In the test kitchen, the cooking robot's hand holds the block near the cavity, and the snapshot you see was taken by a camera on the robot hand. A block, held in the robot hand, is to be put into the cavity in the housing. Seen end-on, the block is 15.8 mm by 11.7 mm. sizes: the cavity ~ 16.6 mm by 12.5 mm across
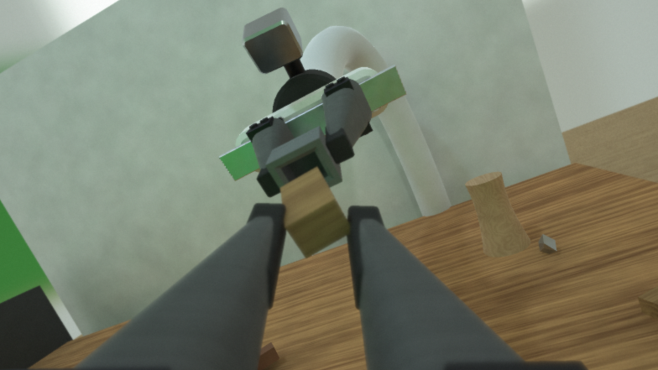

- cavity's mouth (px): (304, 173)
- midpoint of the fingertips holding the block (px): (316, 220)
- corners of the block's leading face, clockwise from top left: (280, 187), (317, 166), (331, 192), (296, 212)
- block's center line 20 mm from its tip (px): (312, 208)
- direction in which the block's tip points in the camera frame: [-0.22, -0.34, 0.91]
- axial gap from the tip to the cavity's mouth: 19.3 mm
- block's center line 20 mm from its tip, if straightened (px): (304, 213)
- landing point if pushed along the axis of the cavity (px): (308, 172)

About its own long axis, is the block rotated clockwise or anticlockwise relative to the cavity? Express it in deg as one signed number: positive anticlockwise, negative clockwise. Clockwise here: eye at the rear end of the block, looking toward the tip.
1

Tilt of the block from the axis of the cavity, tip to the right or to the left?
left

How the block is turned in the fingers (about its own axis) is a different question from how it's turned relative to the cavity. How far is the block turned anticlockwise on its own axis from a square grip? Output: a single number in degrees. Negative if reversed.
31

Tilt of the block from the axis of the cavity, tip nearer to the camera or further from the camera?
further

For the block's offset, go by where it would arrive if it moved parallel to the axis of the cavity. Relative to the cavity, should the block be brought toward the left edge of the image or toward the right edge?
It should be brought toward the left edge.

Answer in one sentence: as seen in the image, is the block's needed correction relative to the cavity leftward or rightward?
Its needed correction is leftward.
